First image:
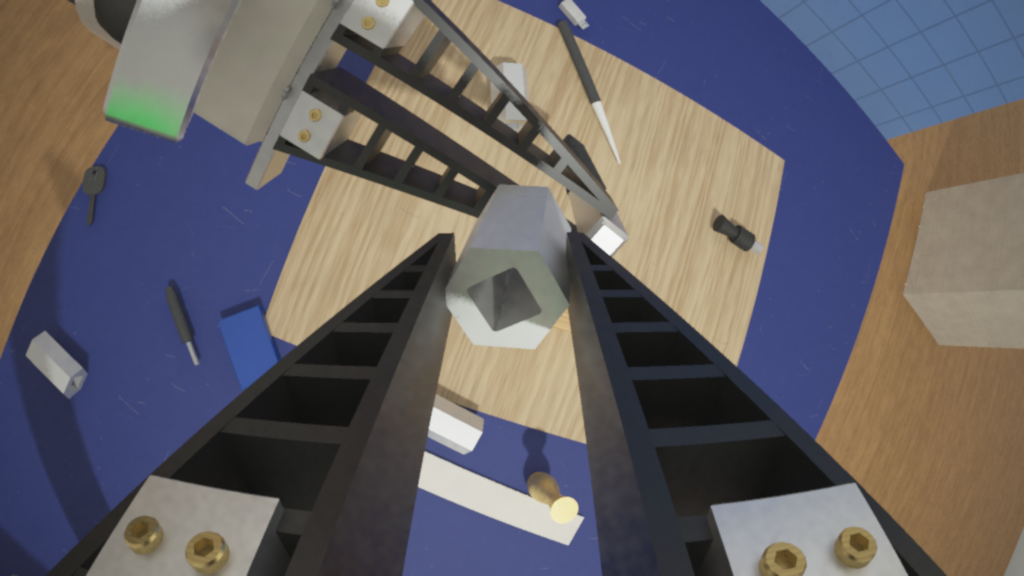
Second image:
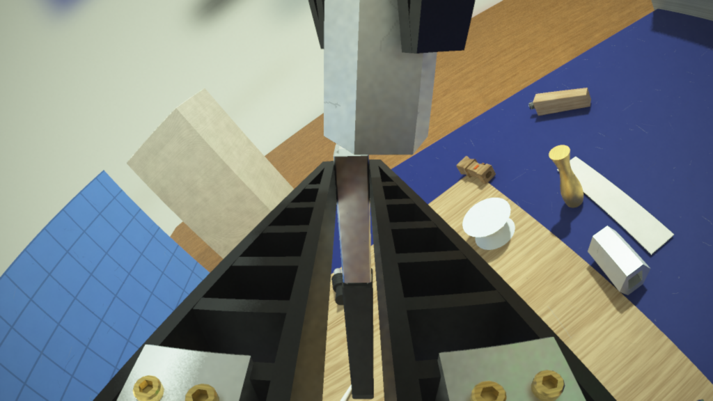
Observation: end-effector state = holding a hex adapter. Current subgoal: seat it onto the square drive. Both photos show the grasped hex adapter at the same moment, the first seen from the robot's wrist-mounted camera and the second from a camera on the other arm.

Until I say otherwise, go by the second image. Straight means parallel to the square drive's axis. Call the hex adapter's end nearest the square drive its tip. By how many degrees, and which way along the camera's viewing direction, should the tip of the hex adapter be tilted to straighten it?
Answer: 2° toward the camera

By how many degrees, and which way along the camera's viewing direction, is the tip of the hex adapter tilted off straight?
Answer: 2° away from the camera

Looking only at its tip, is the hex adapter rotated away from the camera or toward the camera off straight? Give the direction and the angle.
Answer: Away from the camera, 2°

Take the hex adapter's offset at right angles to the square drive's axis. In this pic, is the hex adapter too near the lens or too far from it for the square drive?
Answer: Too near

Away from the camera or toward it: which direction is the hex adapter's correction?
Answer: Away from the camera.

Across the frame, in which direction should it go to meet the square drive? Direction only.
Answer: left

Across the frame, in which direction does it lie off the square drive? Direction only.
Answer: right

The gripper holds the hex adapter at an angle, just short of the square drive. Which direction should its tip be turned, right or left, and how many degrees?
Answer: Right, 4 degrees

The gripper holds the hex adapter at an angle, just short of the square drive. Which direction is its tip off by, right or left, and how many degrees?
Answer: Left, 4 degrees

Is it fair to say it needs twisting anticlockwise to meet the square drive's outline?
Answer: Yes
